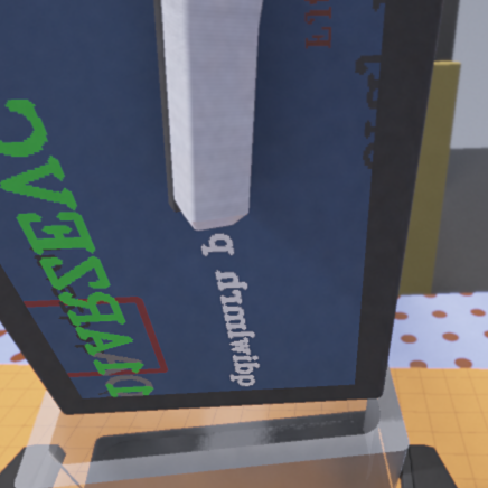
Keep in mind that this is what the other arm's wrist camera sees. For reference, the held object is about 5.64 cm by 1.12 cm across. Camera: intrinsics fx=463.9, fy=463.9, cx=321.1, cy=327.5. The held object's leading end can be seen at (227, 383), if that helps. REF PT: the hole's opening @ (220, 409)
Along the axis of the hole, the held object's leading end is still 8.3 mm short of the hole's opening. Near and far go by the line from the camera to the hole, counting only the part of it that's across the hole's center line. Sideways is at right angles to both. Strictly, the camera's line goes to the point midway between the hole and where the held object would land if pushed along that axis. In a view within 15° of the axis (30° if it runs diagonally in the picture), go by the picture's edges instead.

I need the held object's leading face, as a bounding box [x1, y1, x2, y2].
[64, 355, 381, 414]
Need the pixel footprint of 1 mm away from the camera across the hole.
4.2
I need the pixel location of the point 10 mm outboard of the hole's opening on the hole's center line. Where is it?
(211, 379)
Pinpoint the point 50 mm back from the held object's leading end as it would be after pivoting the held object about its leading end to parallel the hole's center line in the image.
(155, 101)
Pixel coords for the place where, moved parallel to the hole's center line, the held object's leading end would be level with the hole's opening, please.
(233, 408)
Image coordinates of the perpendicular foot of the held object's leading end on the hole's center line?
(212, 384)
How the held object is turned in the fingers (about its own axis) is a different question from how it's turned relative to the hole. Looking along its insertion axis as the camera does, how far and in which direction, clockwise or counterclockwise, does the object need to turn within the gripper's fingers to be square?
It needs to turn 29° counterclockwise in the fingers.
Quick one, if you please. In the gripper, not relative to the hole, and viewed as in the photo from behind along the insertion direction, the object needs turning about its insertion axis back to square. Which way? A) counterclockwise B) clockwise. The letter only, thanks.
A
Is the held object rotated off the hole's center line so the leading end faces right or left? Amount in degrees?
left, 1°
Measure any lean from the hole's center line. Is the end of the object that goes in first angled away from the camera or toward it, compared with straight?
toward
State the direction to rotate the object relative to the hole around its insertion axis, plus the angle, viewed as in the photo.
counterclockwise, 3°
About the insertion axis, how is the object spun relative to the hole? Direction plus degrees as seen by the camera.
CW 3°
